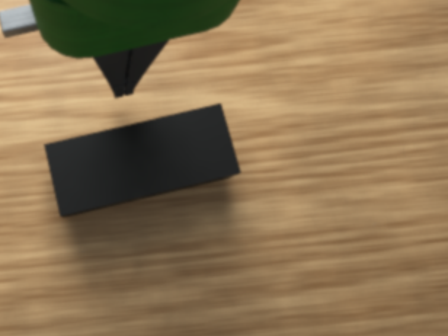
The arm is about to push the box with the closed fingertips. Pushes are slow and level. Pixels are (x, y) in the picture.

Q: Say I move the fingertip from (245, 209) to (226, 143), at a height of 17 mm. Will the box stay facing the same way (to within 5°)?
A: No.

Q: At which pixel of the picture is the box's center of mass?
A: (139, 162)
